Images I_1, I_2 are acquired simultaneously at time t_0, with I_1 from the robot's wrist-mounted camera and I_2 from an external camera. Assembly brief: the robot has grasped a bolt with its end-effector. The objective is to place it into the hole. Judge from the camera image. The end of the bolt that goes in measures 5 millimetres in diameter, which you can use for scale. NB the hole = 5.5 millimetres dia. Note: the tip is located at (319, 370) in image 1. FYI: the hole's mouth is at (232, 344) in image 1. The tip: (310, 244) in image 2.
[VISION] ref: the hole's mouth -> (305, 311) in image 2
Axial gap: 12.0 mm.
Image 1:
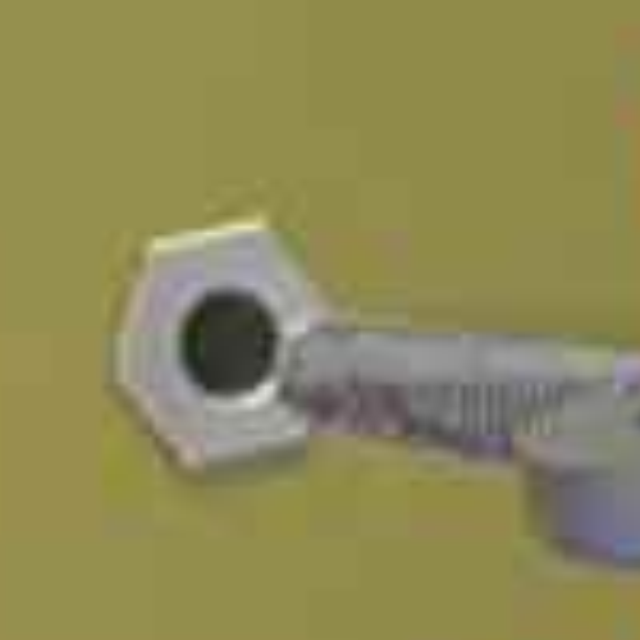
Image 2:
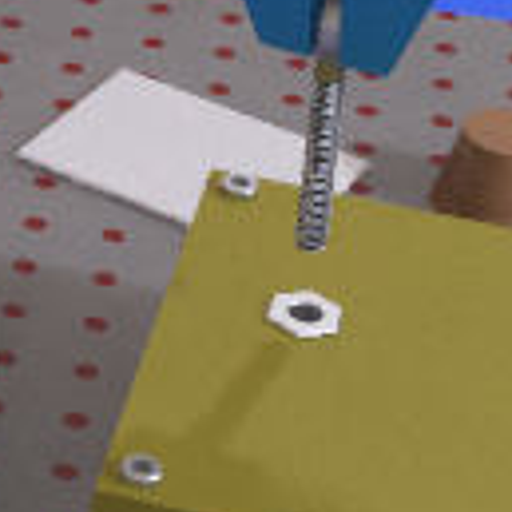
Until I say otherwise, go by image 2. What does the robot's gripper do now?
Swing the bolt's rear end 4.4° right, pivoting on its tip. Shift the bolt 1.3 mm right. Then slide it straight in.
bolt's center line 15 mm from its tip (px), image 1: (466, 393)
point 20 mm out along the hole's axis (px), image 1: (385, 335)
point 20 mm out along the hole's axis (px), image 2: (328, 203)
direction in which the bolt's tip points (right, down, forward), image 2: [0.05, 0.77, 0.64]
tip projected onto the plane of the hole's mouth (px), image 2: (297, 309)
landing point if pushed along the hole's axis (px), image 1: (232, 373)
